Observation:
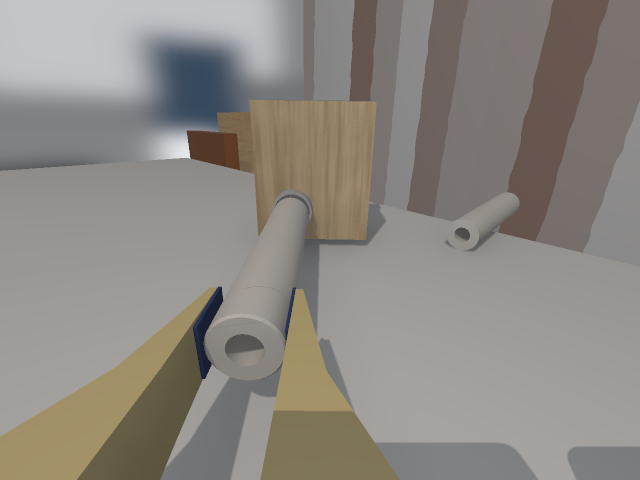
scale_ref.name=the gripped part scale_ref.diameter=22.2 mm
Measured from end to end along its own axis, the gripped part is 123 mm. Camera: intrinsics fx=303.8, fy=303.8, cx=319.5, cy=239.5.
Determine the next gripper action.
It's lined up and straight, so push it straight in.
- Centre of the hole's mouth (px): (292, 211)
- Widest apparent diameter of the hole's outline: 35 px
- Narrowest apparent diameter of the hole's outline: 33 px
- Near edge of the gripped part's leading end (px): (296, 198)
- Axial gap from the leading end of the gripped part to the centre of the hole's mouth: 7 mm
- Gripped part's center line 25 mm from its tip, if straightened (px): (286, 227)
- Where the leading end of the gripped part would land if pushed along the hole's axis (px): (292, 211)
